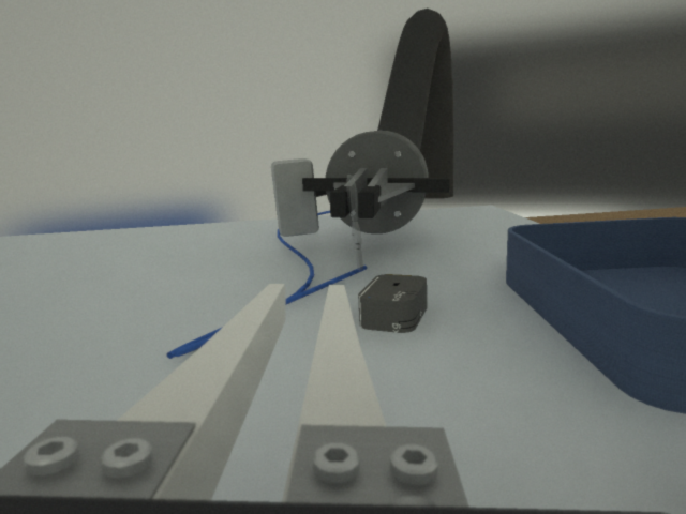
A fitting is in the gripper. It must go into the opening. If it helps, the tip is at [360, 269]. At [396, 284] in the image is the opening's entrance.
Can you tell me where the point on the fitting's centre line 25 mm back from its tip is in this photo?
[355, 227]
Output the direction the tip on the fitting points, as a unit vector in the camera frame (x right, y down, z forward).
[0.11, 0.97, 0.23]
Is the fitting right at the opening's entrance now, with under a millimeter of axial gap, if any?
no
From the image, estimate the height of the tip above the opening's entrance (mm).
4.4
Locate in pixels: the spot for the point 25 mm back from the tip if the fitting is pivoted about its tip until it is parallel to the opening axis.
[358, 227]
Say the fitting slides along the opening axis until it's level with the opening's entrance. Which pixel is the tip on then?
[360, 276]
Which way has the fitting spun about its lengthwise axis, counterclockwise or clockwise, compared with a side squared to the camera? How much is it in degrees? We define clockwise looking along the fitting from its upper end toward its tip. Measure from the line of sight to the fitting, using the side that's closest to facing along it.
Hard to tell from this view: somewhere between 9° clockwise and 53° counterclockwise. A closer look or another angle would help.
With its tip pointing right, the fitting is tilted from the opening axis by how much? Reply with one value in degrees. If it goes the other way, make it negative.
+4
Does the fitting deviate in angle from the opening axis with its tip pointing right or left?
right
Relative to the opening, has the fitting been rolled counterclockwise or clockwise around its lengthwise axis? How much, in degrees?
Can't tell exactly from this view: somewhere between 28° counterclockwise and 91° counterclockwise. A closer look or another angle would help.
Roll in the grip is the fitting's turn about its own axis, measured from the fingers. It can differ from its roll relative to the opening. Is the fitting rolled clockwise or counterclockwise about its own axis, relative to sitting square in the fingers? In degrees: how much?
Can't tell exactly from this view: probably between 22° clockwise and 41° counterclockwise. I'd look again from closer, or from another side.
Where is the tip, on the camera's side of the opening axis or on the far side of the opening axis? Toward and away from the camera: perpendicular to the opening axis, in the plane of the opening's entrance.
far side
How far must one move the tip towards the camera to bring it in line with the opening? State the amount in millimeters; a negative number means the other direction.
+16.5
